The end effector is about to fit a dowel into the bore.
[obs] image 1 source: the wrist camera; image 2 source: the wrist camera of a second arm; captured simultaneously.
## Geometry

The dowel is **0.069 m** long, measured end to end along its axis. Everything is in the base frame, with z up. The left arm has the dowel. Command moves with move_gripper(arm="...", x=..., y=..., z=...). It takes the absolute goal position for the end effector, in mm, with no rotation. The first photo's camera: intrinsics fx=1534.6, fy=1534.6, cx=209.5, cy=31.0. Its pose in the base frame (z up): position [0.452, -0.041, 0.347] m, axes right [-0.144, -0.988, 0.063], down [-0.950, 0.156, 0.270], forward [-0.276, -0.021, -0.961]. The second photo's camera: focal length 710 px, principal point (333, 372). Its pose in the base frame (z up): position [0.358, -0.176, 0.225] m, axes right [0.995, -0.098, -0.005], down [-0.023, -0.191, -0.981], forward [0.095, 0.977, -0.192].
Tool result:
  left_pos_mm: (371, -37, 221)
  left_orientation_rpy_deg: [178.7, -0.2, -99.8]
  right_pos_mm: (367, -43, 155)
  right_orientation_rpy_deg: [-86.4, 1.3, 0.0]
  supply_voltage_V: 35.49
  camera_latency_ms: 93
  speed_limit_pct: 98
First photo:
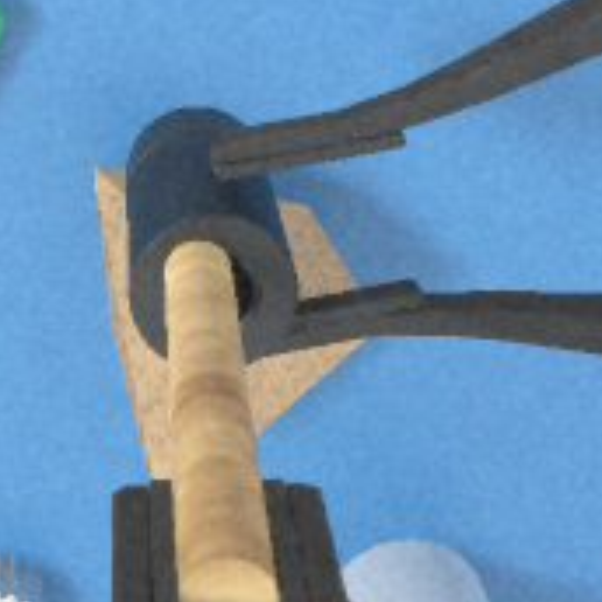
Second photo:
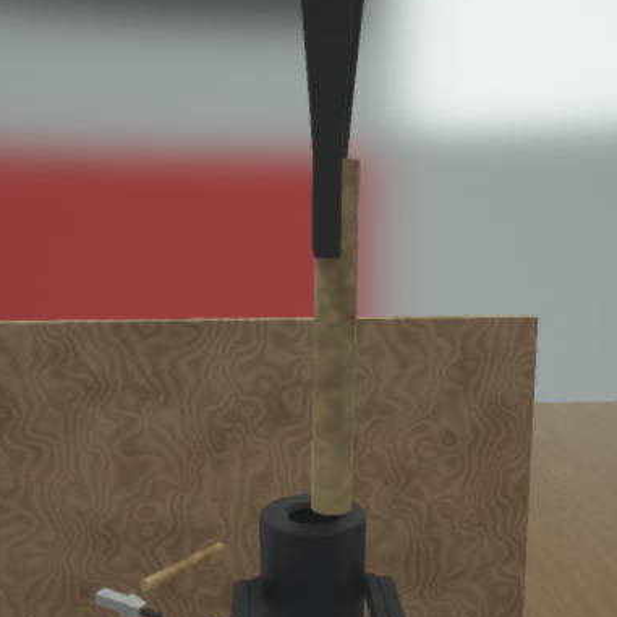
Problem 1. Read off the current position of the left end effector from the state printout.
(371, -37, 221)
